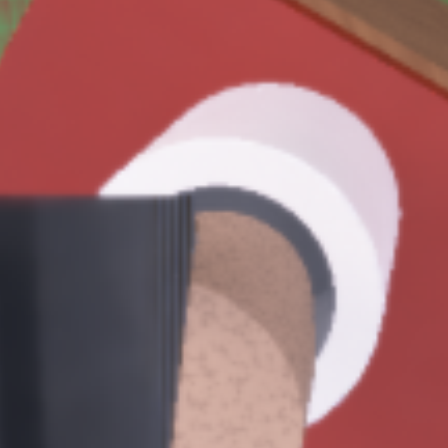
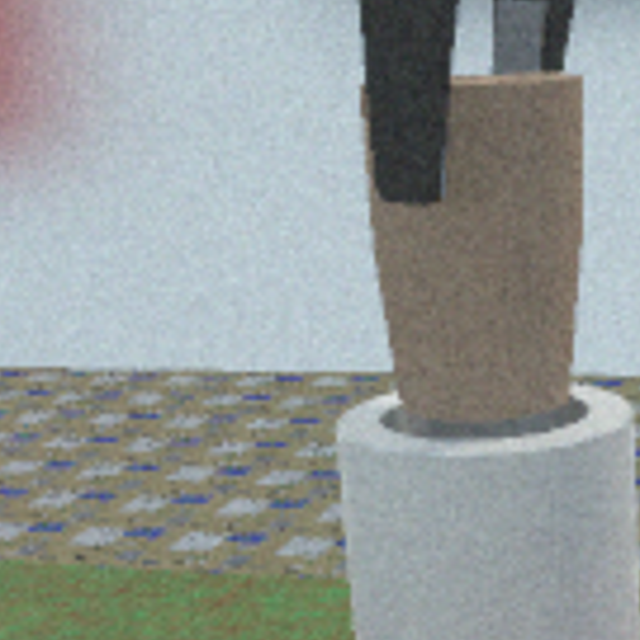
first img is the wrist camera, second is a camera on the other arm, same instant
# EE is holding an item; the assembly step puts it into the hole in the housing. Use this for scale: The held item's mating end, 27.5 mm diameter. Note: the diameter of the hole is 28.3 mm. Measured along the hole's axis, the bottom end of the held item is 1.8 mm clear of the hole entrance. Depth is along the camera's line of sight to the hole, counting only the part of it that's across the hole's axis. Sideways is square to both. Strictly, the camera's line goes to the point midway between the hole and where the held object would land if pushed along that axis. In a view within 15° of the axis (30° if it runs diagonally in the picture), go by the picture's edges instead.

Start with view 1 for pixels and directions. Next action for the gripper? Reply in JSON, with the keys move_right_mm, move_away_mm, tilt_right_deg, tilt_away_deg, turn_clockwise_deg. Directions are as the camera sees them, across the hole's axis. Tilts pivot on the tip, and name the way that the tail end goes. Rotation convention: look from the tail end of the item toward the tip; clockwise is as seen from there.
{"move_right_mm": -0.2, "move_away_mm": 0.1, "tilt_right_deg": 0, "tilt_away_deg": 0, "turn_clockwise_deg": 0}
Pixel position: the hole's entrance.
(222, 296)
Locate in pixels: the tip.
(221, 300)
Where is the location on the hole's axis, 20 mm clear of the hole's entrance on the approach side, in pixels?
(194, 345)
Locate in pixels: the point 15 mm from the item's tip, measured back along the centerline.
(200, 336)
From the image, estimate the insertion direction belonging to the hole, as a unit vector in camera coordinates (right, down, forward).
[0.10, -0.15, 0.98]
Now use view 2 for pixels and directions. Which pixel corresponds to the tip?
(485, 400)
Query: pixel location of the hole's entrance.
(484, 413)
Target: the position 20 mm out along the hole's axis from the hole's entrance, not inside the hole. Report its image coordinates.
(477, 265)
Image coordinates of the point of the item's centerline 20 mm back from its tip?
(477, 252)
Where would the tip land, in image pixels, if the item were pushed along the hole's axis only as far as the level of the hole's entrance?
(485, 413)
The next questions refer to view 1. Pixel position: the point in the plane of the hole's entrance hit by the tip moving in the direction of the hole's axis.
(223, 296)
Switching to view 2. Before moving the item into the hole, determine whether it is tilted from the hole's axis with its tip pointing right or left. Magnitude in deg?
0°
